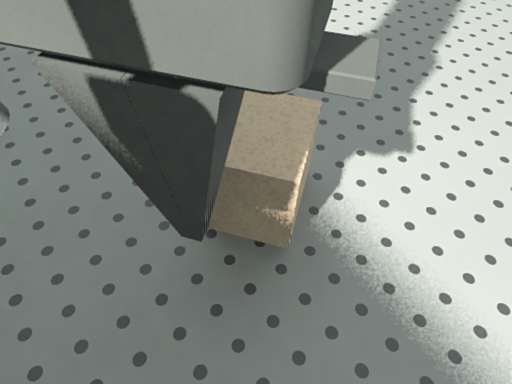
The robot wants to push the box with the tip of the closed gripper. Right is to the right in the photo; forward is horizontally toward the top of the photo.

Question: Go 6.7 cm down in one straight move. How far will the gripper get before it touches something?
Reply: About 2.1 cm
